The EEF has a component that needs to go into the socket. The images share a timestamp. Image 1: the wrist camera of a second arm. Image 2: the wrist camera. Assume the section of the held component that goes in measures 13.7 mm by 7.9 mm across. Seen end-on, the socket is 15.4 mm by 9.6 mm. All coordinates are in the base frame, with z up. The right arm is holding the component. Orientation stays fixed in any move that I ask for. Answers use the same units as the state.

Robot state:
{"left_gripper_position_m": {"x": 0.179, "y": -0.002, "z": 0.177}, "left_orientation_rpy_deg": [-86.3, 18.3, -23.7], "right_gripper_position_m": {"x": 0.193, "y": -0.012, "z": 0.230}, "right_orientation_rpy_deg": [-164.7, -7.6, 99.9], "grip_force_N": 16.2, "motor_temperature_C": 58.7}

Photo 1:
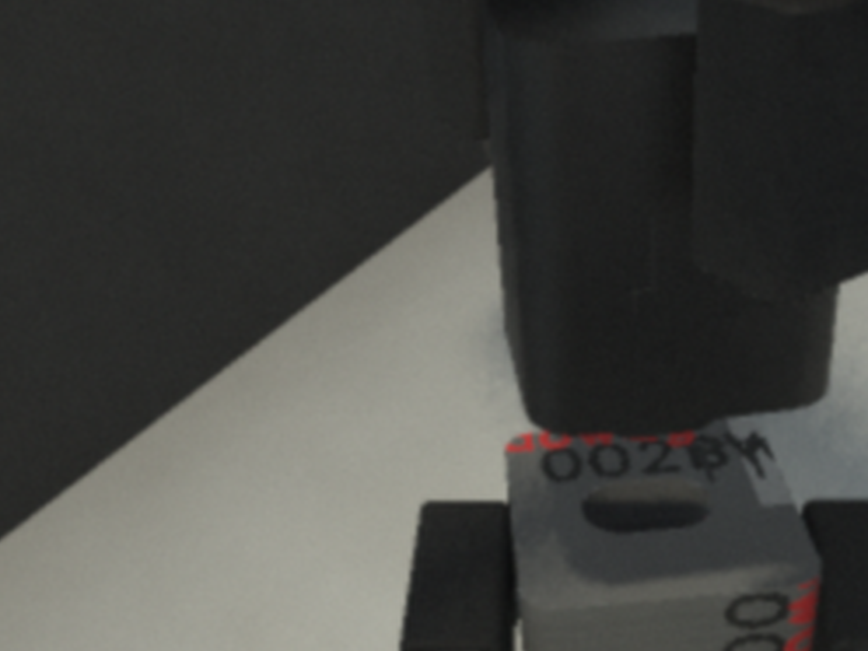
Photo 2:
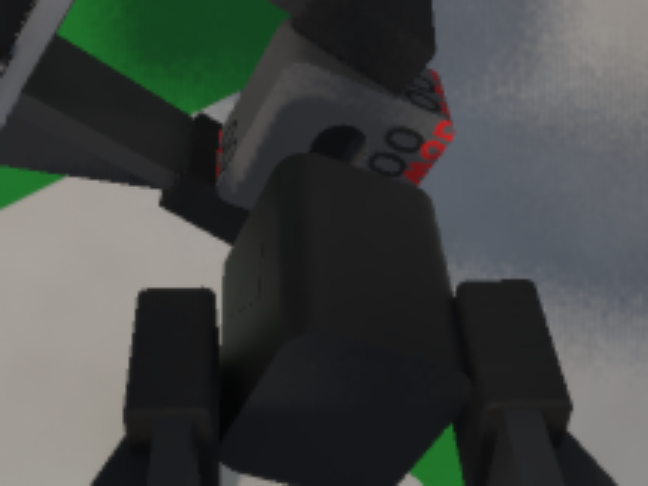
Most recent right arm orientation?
[-164.7, -7.6, 99.9]
